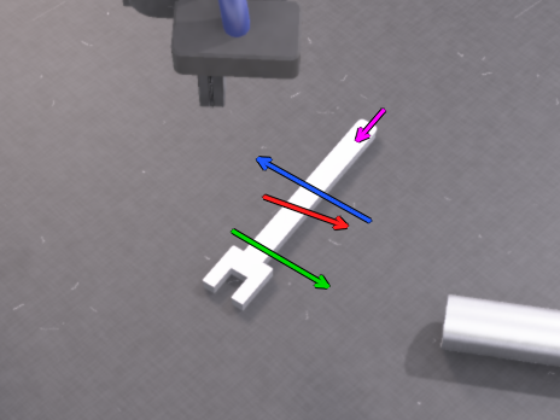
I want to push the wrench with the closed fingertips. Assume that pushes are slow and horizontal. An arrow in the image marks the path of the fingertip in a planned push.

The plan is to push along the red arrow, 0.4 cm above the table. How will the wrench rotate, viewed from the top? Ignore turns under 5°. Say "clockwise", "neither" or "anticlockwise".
clockwise
